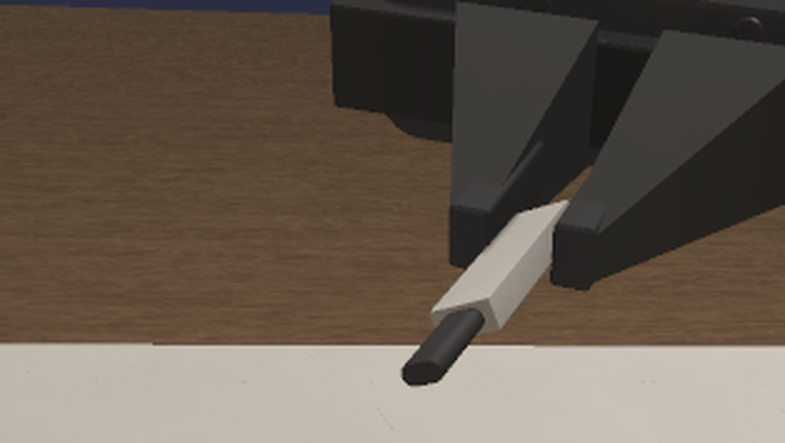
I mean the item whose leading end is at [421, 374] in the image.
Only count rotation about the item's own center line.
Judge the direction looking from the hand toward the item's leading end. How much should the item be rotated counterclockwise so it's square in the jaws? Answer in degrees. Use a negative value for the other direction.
+25
